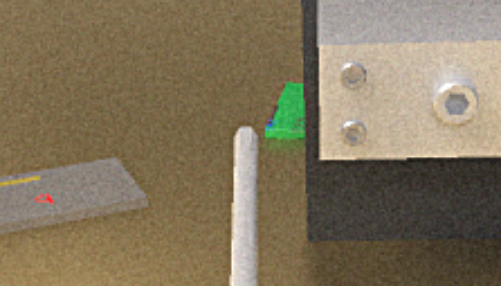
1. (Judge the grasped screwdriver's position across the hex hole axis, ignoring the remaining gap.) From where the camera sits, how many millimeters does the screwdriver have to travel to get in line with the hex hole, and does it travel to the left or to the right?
33 mm, to the right
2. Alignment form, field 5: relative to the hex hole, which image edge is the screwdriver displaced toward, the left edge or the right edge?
Left edge
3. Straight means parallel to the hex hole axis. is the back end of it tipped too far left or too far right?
right
